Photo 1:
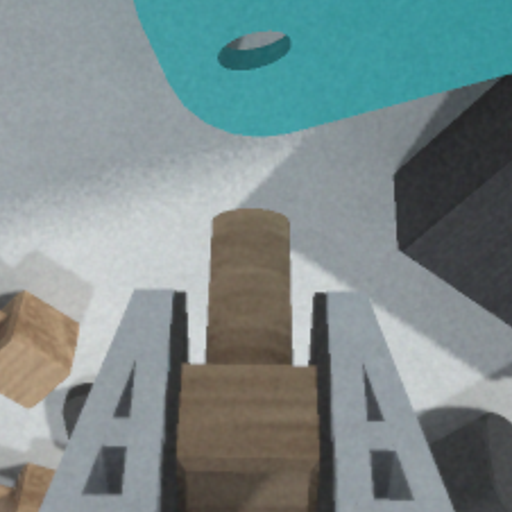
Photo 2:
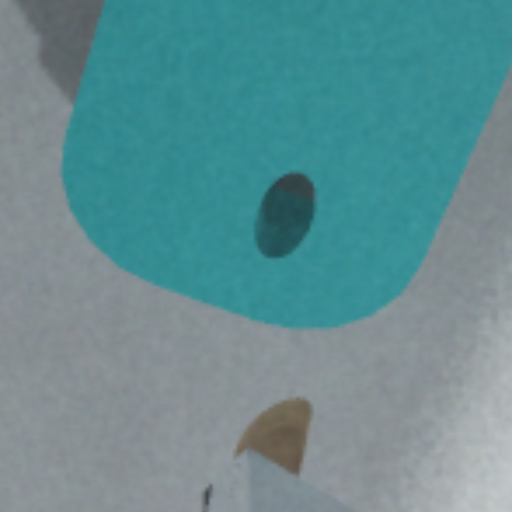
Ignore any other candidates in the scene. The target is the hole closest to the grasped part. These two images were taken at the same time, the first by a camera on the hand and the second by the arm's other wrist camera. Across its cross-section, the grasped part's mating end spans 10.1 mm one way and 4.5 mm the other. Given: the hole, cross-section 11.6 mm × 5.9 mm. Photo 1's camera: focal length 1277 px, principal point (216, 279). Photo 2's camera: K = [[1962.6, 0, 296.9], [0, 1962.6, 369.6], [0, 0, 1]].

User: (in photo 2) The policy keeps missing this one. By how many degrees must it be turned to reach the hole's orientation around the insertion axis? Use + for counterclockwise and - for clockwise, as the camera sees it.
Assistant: 20°
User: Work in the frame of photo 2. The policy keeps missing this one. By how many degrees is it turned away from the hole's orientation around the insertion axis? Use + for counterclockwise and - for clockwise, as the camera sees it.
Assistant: -20°
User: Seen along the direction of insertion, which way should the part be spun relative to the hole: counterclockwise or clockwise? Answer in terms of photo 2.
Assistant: It should be spun counterclockwise.
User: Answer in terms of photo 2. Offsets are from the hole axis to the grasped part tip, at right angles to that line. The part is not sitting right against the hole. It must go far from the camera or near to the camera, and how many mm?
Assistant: Near to the camera, by 0.7 mm.
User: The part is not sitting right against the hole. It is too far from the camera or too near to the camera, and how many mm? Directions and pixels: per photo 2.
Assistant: Too far from the camera, by 0.7 mm.
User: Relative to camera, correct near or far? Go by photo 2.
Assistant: Near
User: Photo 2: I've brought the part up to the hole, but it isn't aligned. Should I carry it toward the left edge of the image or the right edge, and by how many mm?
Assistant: The left edge, 4.3 mm
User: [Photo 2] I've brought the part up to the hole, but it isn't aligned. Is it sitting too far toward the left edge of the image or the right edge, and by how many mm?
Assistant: The right edge, 4.3 mm
